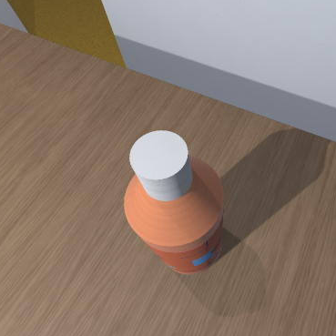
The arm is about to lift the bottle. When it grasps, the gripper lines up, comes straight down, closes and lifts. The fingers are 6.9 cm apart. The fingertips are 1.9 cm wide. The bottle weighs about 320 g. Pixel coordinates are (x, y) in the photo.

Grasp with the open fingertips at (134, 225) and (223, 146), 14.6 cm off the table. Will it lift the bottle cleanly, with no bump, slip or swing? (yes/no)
yes
